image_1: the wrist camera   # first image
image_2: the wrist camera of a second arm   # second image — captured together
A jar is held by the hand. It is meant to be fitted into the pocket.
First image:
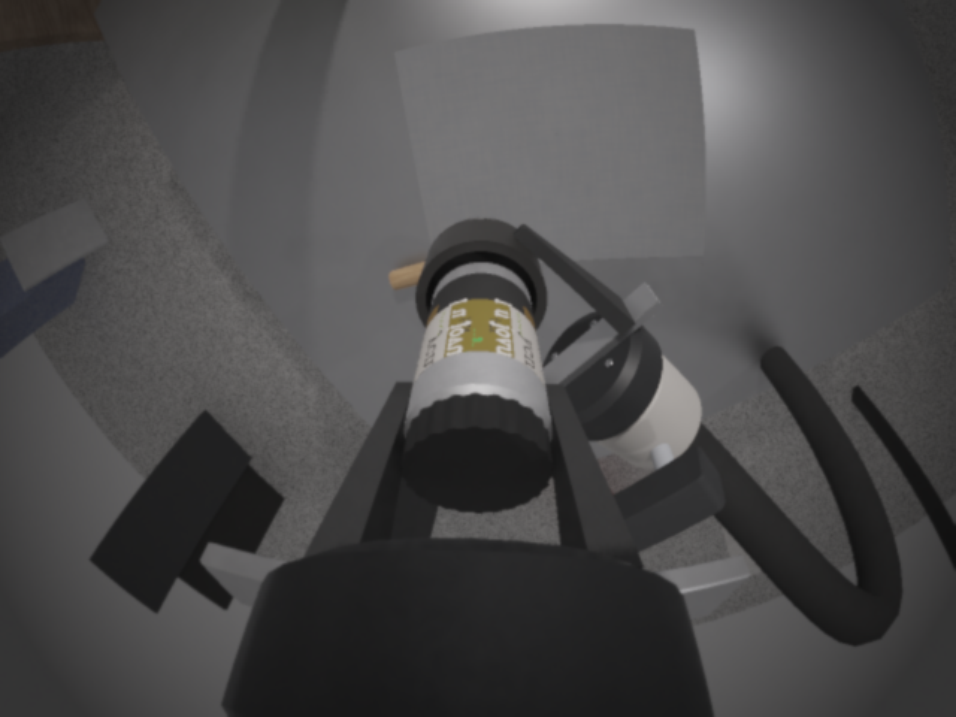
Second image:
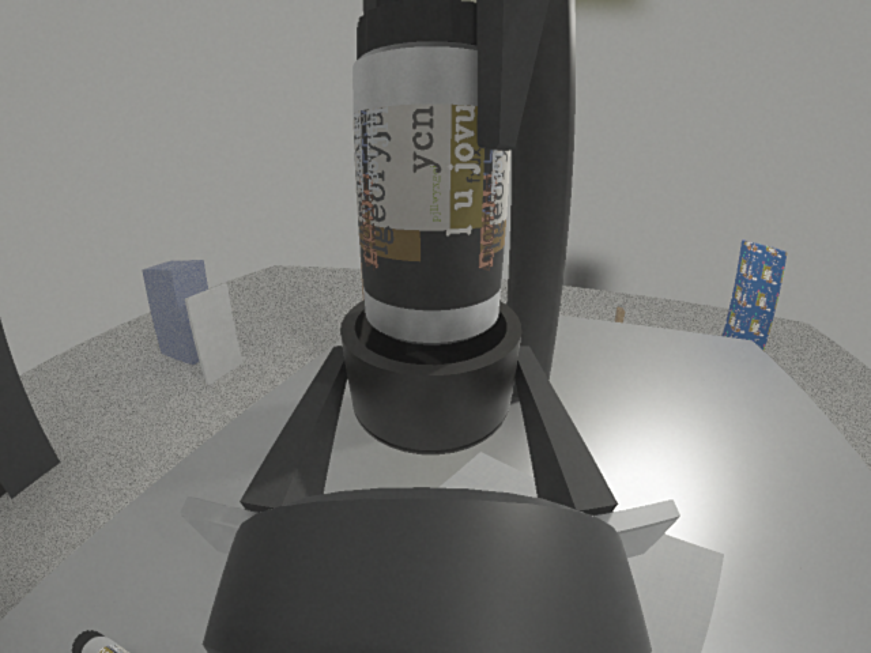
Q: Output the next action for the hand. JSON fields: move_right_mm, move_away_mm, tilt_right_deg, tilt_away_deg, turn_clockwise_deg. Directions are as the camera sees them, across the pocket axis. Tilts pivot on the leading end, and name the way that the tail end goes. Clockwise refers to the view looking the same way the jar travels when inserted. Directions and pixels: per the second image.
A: {"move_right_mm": -0.4, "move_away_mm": -0.1, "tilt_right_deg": 0, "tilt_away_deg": 0, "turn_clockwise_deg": 0}

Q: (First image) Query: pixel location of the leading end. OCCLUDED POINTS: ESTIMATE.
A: (481,305)

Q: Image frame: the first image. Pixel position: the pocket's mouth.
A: (481,302)

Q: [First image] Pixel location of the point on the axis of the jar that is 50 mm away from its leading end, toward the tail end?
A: (479,375)

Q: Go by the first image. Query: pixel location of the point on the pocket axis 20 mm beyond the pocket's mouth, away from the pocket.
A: (480,326)

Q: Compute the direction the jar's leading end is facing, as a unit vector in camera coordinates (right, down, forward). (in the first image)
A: [0.02, -0.62, 0.79]

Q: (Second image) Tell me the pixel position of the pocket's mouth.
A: (430,320)

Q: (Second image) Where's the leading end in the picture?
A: (432,312)

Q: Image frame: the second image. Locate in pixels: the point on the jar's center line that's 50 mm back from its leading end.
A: (432,162)

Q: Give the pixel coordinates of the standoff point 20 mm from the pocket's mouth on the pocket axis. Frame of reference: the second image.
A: (430,265)

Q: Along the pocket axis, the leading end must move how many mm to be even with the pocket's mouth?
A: 3.0 mm

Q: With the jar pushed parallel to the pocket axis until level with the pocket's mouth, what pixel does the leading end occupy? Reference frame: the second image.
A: (432,319)

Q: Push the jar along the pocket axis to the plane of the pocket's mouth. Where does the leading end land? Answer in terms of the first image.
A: (481,302)
